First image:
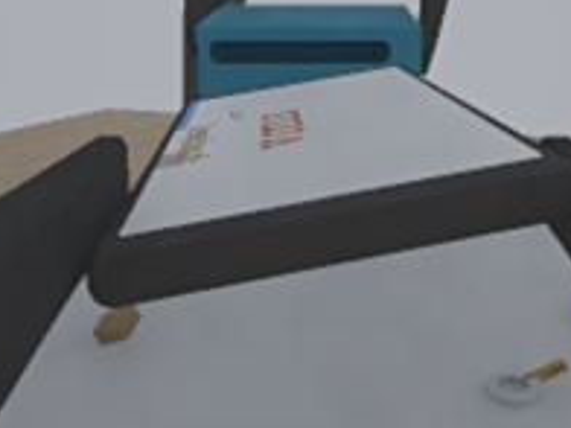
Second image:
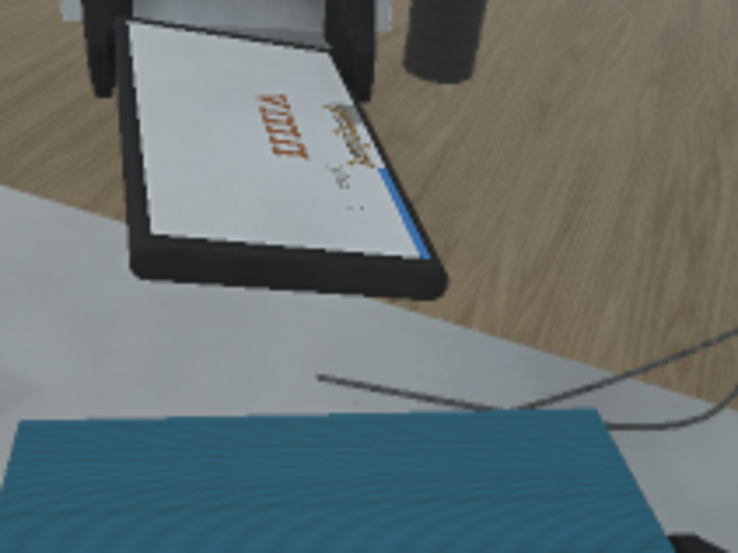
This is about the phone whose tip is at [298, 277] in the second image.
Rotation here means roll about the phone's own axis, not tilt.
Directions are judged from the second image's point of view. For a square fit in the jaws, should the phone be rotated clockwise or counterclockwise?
Counterclockwise
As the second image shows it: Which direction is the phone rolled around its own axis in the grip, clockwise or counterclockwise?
Clockwise
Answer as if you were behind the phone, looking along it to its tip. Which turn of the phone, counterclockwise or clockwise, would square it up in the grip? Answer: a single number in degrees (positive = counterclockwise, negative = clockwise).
-9
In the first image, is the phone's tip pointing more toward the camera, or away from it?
Away
